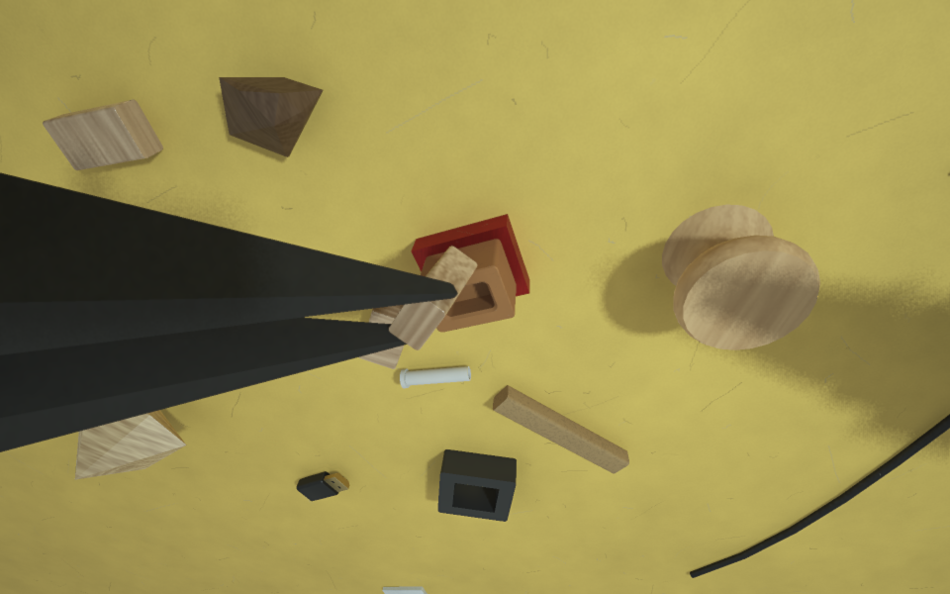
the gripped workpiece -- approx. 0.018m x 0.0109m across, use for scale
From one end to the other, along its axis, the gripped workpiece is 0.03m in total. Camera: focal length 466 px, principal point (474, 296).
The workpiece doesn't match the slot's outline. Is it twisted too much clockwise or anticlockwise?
anticlockwise
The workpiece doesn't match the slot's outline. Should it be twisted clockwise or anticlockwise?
clockwise
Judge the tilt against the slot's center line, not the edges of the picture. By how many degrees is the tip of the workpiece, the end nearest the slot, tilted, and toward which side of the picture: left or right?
12° to the right
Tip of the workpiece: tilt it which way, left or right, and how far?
12° to the left
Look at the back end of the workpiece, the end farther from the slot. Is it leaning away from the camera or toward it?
Toward it
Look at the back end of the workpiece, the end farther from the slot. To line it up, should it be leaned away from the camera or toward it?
Away
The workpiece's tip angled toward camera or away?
away
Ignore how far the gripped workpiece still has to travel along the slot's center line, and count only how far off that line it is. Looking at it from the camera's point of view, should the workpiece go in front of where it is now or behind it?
behind
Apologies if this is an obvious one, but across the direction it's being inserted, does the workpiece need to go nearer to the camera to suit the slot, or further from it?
further
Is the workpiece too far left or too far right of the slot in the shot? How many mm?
Left, 6.8 mm
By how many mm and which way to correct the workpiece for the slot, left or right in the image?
6.8 mm right
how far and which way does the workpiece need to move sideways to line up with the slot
6.8 mm right
